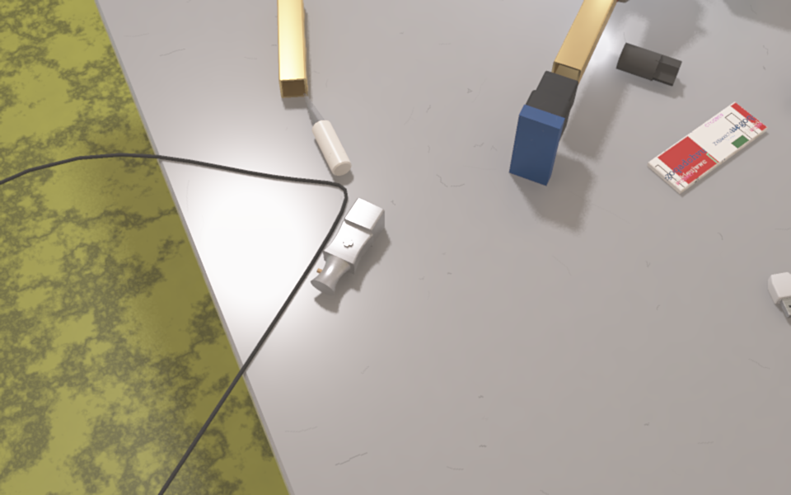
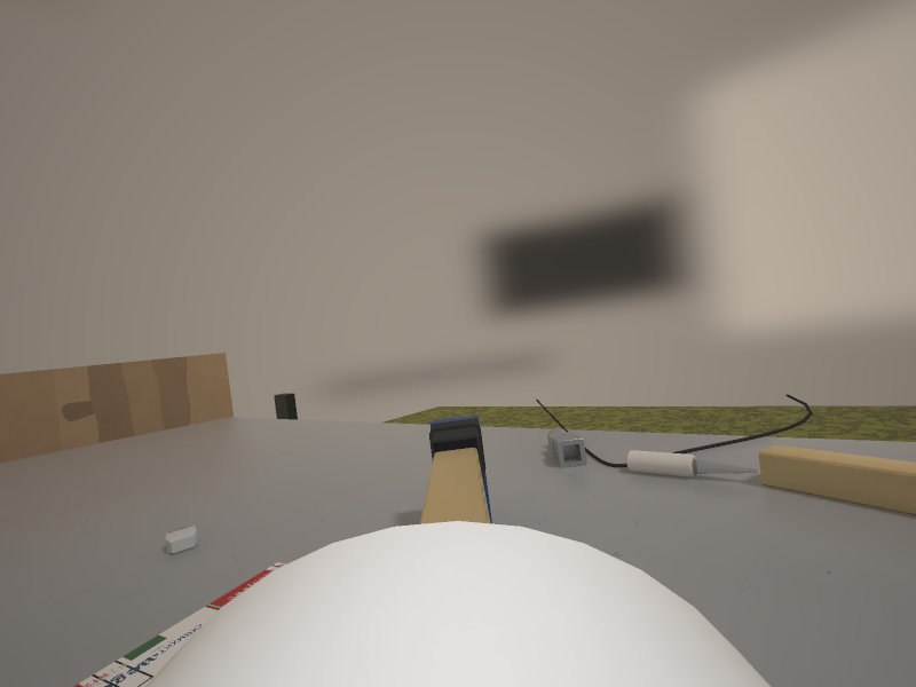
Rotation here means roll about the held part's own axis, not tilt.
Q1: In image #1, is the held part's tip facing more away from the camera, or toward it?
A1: toward

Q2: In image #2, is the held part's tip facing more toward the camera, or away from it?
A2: away

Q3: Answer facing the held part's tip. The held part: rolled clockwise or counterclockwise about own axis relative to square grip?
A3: clockwise
